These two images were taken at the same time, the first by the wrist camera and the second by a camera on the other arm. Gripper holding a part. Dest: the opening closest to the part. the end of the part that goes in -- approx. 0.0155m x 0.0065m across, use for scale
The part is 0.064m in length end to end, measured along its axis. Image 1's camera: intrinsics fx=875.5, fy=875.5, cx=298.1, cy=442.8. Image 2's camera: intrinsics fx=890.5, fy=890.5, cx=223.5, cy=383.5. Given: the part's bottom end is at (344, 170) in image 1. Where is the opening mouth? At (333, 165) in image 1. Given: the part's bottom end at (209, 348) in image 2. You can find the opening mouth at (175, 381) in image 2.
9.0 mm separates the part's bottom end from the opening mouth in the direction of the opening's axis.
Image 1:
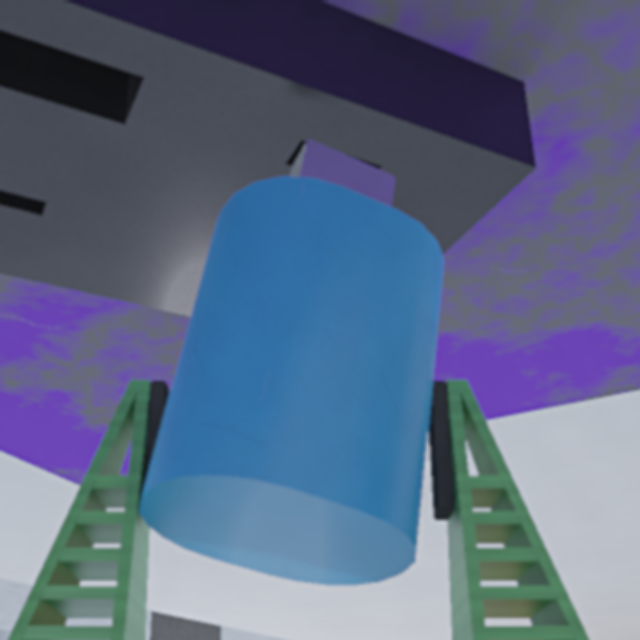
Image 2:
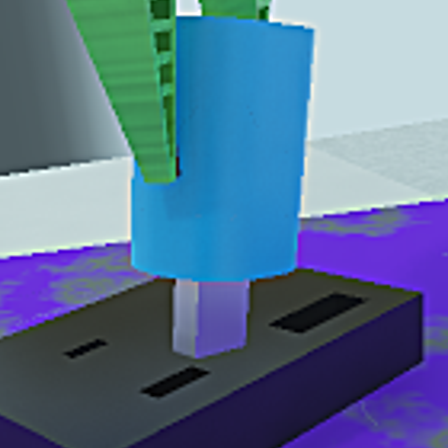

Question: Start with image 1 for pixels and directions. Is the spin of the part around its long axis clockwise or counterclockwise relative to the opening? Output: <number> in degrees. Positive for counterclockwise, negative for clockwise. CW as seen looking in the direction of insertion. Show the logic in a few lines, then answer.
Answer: Across its tip, its midline runs from (302, 151) to (384, 187)
Matched to the opening, that would run from (303, 150) to (383, 189)
So it's rolled about 3° counterclockwise
Answer: +3
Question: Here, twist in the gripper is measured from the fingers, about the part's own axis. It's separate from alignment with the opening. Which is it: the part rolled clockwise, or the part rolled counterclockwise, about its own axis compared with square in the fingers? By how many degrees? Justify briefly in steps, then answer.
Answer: Across its tip, its midline runs from (302, 151) to (384, 187)
Square in the fingers, that would run from (298, 164) to (389, 175)
So it's rolled about 22° clockwise
Answer: 22° clockwise
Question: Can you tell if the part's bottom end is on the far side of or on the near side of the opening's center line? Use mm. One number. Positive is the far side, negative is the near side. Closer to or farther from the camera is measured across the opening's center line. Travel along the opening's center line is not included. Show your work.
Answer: Image 1: tip at (344, 170), opening at (333, 165)
Image 2: tip at (209, 348), opening at (175, 381)
Let g be the gap along the axis, d the offset away from image 1's camera, and s the offset to the right in image 1
s ≈ 1.7 mm
In image 1 it looks 0.8 mm out along the axis: 0.77 g + 0.64 d = 0.8
In image 2 it looks 8.1 mm across the axis (right is positive): -0.92 d - 0.39 s = 8.1
Solving: g = 9.0 mm, d = -9.5 mm
Answer: -9.5
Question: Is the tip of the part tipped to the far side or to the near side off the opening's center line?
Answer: Far side
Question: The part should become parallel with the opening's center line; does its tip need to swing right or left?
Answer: Left
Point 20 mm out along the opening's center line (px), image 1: (336, 262)
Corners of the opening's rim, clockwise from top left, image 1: (301, 140), (382, 166), (363, 188), (284, 164)
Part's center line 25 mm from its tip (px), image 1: (321, 292)
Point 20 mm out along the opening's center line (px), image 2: (163, 296)
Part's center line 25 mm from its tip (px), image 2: (215, 231)
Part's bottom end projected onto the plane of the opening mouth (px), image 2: (213, 386)
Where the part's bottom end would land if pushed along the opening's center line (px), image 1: (342, 126)
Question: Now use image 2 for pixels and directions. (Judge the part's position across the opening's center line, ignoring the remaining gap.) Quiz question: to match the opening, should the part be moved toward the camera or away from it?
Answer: Away from it
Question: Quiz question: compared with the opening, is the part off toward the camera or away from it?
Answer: Toward it
